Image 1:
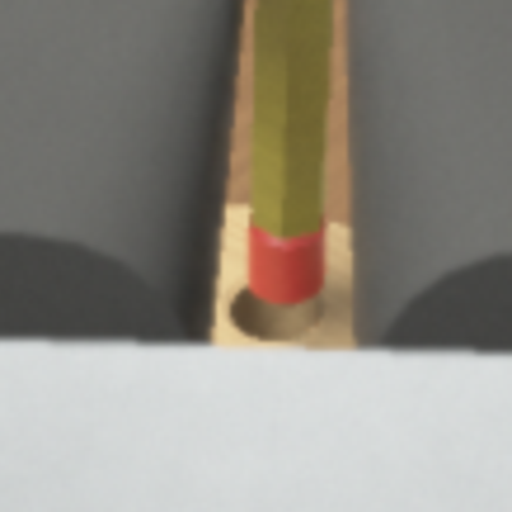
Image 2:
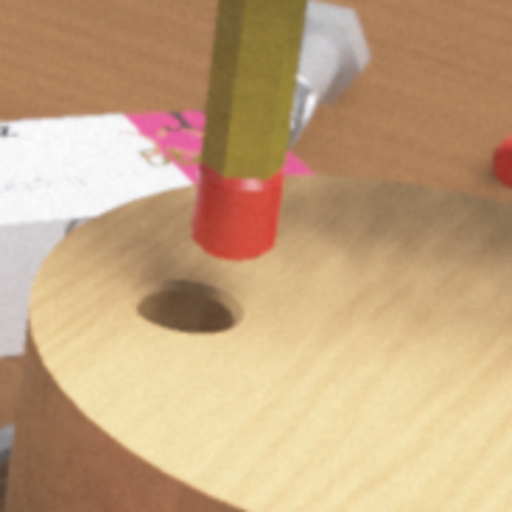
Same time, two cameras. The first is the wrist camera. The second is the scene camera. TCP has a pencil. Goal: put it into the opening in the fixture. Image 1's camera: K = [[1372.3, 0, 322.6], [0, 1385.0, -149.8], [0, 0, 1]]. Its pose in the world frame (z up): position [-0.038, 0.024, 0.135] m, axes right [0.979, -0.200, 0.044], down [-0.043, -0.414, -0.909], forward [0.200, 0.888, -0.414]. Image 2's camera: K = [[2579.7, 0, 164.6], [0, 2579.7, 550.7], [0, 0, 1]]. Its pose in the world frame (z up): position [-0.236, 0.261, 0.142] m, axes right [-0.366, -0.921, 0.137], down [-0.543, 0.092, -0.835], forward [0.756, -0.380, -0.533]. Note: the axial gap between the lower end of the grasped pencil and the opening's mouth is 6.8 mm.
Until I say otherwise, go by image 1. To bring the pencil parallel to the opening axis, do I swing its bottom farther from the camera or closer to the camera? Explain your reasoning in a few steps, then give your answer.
Bottom at (285, 284)
30 mm back along its center line: (293, 59)
If it were straight, that would be at (294, 65)
The difference has a component of 5.8 px farther from the camera
At about 5.18 px/mm, that's 5.8 / 5.18 = 1.1 mm
Its top leans asin(1.1 / 30) = 2° that way, so its bottom points closer to the camera
Answer: farther

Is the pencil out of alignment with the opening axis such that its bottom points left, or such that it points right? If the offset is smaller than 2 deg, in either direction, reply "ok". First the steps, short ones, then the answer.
Bottom at (285, 284)
30 mm back along its center line: (293, 59)
If it were straight, that would be at (294, 65)
The difference has a component of 1.9 px left
At about 9.26 px/mm, that's 1.9 / 9.26 = 0.2 mm
Its top leans asin(0.2 / 30) = 0° that way
Answer: ok

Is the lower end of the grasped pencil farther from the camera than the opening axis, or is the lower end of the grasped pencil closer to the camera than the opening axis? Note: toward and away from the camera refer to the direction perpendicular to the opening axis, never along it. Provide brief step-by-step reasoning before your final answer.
Image 1: bottom at (285, 284), opening at (273, 303)
Image 2: bottom at (231, 245), opening at (187, 306)
Let g be the gap along the axis, d the offset away from image 1's camera, and s the offset to the right in image 1
s ≈ 1.3 mm
In image 1 it looks 2.2 mm out along the axis: 0.74 g + 0.68 d = 2.2
In image 2 it looks 3.7 mm across the axis (right is positive): -0.97 d - 0.25 s = 3.7
Solving: g = 6.8 mm, d = -4.1 mm
Answer: closer

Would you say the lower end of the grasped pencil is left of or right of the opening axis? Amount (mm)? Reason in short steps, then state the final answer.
Bottom at (285, 284), opening at (273, 303)
Gap along the axis ≈ 6.8 mm
Pushed straight in, it lands at (283, 329)
Its miss has a component of 11.0 px right
Scale that way ≈ 8.33 px/mm
Offset = 11.0 / 8.33 = 1.3 mm
Answer: right, 1.3 mm
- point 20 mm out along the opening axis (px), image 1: (278, 168)
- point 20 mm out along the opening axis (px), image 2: (214, 135)
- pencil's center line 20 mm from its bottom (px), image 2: (254, 71)
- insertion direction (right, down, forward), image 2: [-0.14, 0.83, 0.53]
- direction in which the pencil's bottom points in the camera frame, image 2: [-0.10, 0.83, 0.55]
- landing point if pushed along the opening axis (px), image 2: (222, 302)
